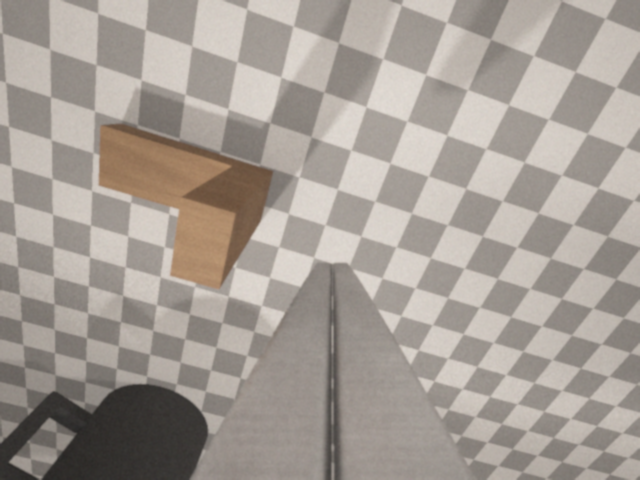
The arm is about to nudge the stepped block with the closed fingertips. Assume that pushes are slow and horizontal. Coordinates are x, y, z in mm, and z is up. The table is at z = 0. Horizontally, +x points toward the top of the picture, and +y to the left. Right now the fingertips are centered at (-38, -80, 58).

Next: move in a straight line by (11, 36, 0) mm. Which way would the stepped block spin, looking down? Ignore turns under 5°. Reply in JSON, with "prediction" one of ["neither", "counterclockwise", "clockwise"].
{"prediction": "neither"}
